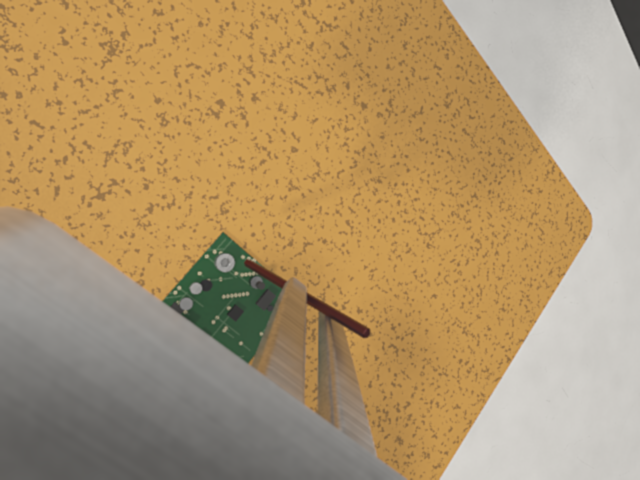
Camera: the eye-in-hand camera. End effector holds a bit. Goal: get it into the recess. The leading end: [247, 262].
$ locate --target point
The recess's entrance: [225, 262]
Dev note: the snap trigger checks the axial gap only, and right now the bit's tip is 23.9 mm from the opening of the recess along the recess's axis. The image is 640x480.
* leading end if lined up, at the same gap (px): [237, 267]
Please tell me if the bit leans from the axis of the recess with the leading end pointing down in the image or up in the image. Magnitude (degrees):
up, 13°
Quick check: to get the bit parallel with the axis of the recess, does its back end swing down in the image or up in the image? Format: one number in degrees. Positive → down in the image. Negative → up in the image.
-13
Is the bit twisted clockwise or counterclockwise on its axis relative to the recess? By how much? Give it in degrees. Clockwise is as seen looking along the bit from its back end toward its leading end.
Unclear from this view: somewhere between 25° clockwise and 6° counterclockwise. I'd look again from closer, or from another side.
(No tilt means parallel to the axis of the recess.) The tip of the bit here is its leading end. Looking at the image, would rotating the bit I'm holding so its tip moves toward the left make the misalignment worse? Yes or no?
Yes
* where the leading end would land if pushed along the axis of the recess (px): [234, 258]
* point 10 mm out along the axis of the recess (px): [230, 264]
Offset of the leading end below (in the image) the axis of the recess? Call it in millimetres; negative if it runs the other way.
-1.9
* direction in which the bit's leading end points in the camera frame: [-0.62, -0.26, 0.74]
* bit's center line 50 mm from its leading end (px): [320, 306]
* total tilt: 21°
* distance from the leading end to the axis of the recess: 4.6 mm
